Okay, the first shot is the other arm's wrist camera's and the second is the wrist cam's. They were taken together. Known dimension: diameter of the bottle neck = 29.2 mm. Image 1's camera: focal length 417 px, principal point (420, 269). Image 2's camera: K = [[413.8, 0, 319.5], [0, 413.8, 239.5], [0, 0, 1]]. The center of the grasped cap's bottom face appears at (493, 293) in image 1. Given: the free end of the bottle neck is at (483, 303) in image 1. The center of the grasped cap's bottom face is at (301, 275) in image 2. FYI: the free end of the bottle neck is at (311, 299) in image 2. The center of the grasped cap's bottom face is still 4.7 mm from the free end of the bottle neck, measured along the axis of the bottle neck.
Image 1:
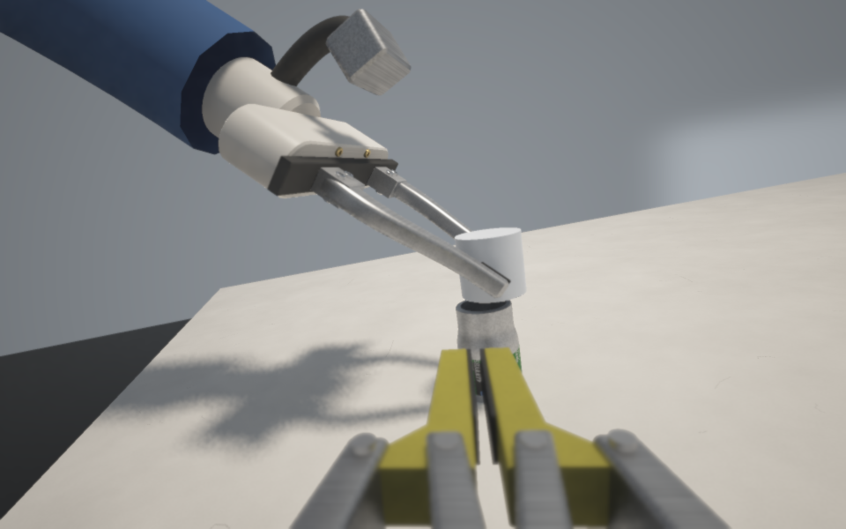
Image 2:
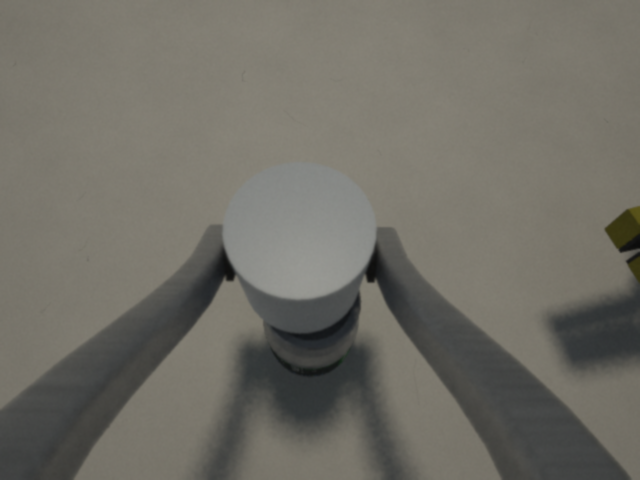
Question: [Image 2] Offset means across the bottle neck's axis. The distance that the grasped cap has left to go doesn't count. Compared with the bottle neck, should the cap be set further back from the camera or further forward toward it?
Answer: Further forward
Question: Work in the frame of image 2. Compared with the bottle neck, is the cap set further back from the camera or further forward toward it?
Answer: Further back
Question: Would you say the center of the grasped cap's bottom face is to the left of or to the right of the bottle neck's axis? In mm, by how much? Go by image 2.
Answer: 2.7 mm left
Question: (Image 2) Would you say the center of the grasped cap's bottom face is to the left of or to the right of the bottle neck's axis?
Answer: left
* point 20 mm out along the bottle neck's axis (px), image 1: (478, 266)
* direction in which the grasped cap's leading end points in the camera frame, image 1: [0.14, 0.97, 0.20]
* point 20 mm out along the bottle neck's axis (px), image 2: (312, 275)
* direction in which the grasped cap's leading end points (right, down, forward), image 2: [-0.03, 0.42, 0.91]
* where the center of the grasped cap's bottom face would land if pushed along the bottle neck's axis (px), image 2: (302, 280)
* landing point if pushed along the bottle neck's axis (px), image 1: (494, 301)
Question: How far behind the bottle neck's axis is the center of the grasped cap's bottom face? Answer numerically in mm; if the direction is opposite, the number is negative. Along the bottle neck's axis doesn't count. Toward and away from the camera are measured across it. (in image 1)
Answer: 1.8
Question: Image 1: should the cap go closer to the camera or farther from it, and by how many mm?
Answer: closer to the camera, 1.8 mm
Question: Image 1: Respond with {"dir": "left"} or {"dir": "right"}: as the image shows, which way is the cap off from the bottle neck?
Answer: {"dir": "right"}
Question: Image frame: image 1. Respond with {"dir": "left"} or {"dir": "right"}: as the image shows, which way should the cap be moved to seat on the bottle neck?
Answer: {"dir": "left"}
